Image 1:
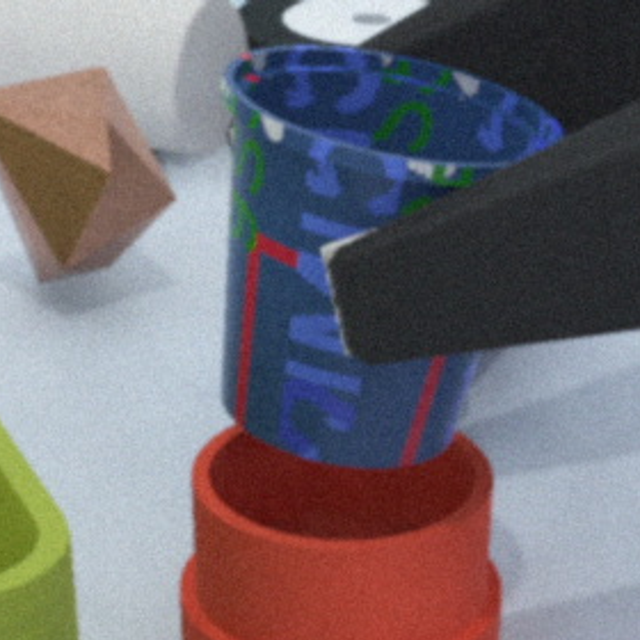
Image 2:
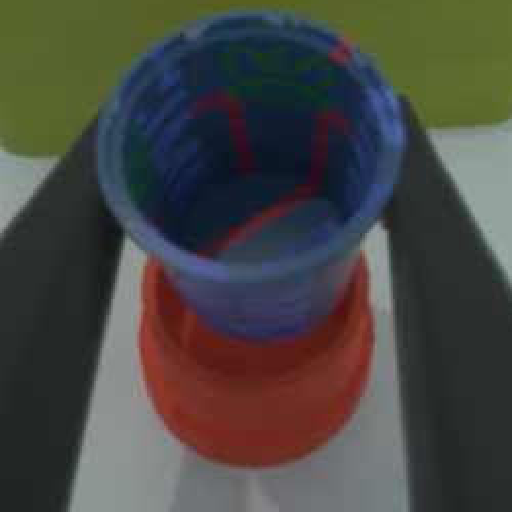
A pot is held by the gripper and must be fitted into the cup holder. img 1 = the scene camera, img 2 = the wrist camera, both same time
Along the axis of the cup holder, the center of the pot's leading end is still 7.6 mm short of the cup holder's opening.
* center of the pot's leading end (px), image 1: (337, 410)
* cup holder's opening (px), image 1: (342, 471)
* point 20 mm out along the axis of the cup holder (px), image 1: (344, 317)
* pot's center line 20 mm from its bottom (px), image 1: (367, 251)
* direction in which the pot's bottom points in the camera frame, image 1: [-0.19, 0.82, 0.54]
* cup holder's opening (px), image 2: (256, 279)
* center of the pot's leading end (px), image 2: (264, 252)
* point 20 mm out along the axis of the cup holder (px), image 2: (254, 207)
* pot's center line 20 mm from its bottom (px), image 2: (258, 194)
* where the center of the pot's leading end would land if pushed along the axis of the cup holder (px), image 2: (264, 277)
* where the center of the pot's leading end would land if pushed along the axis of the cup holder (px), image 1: (336, 467)

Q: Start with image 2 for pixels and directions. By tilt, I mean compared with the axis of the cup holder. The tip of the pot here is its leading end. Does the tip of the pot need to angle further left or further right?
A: Further left

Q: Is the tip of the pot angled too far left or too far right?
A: Too far right

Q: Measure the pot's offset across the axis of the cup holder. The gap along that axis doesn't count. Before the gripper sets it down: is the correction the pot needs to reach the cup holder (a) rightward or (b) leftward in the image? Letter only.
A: b

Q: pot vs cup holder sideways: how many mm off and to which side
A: 1 mm, right

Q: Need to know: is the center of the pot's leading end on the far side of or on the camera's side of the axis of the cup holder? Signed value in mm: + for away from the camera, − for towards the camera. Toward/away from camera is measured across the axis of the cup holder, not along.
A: 0

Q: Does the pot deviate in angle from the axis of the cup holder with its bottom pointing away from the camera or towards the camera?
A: away

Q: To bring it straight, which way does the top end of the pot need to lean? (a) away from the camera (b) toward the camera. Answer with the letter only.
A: a
